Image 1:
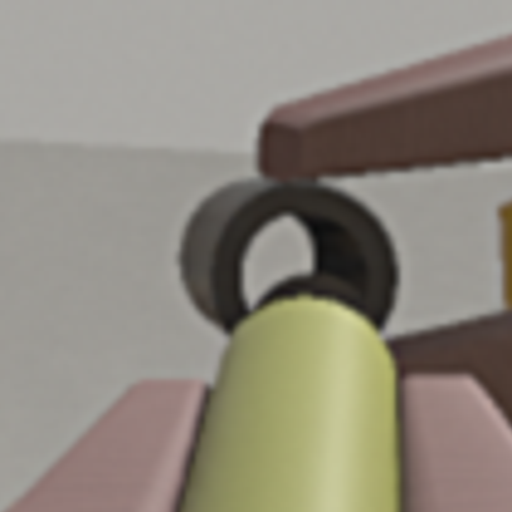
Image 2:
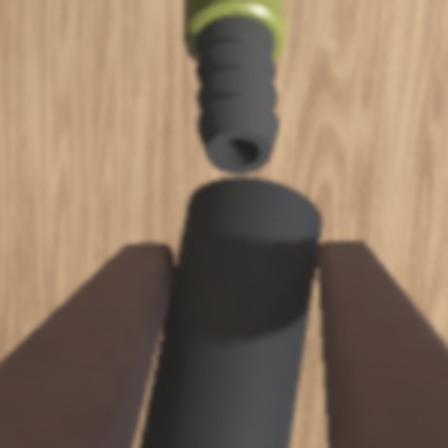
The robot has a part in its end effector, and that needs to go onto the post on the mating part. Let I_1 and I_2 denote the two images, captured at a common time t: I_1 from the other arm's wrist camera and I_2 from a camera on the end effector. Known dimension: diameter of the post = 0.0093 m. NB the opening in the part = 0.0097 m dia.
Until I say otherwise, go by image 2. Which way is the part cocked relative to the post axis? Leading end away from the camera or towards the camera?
towards
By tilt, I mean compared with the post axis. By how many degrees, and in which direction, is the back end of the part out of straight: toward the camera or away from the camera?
8°, away from the camera
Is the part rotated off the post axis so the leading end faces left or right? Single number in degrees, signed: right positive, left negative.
10
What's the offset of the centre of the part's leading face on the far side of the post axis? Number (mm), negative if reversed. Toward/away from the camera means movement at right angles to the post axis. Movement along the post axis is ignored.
1
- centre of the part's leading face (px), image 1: [305, 277]
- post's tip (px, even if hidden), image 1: [313, 322]
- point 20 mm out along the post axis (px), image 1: [319, 263]
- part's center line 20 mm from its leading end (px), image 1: [277, 266]
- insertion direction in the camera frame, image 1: [0.03, 0.27, -0.96]
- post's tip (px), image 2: [239, 152]
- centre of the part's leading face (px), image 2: [255, 212]
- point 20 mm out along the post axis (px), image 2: [244, 299]
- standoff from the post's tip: 8 mm
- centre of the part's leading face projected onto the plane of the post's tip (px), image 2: [253, 157]
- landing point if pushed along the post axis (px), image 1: [302, 301]
